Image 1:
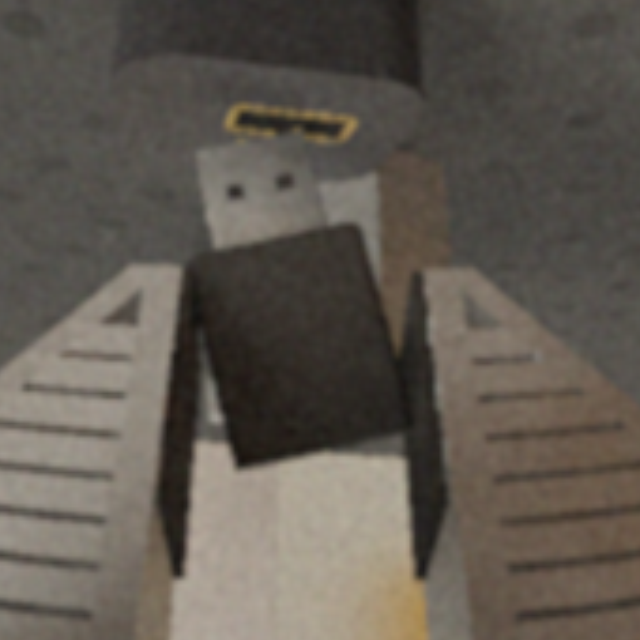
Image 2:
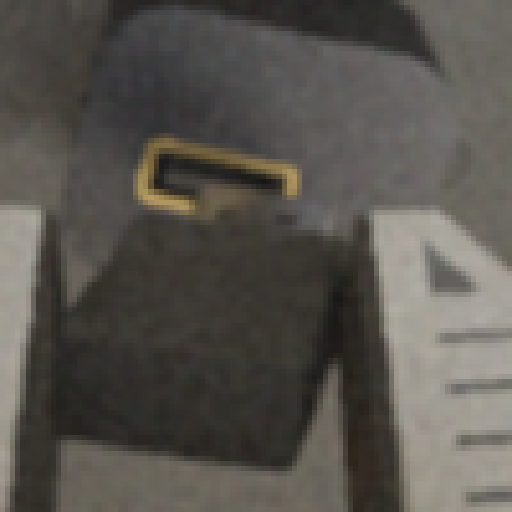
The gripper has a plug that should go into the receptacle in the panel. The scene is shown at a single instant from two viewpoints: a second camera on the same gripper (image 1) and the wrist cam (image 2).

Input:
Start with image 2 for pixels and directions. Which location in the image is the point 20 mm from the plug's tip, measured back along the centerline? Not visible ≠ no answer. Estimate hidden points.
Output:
(218, 313)

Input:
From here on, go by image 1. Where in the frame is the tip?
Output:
(249, 146)

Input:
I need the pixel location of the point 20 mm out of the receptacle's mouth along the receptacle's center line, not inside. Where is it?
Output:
(288, 293)

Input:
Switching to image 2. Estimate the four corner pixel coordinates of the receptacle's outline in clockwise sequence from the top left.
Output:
(157, 145), (291, 174), (277, 221), (144, 193)

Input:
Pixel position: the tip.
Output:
(268, 213)

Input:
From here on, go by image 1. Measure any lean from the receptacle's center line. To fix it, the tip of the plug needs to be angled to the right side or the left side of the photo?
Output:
It needs to be angled to the right side.

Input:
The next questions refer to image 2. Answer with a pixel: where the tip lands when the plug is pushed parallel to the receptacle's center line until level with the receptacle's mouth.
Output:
(266, 196)

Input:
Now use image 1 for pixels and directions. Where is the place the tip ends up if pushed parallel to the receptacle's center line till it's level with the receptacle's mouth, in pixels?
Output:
(249, 118)

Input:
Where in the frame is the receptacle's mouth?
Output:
(290, 124)

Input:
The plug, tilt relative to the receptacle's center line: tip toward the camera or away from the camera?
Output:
Toward

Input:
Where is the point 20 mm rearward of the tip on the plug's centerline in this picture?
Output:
(290, 319)

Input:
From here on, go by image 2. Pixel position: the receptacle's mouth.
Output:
(217, 184)

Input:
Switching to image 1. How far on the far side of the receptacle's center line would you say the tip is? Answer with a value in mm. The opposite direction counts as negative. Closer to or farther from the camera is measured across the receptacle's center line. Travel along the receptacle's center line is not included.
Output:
-1.2

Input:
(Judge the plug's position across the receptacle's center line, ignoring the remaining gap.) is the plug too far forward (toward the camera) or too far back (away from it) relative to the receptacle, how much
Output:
too far forward, 1.2 mm

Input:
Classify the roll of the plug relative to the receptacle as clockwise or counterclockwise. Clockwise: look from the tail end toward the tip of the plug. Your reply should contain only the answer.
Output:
Counterclockwise

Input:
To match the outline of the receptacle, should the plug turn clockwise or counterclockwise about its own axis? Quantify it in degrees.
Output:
13.3° clockwise

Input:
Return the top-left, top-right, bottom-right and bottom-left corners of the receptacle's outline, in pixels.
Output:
(239, 107), (351, 120), (338, 139), (230, 127)

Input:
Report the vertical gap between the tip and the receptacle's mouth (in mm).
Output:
3.4

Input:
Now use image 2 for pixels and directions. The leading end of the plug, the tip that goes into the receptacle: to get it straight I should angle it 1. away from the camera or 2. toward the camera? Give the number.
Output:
2
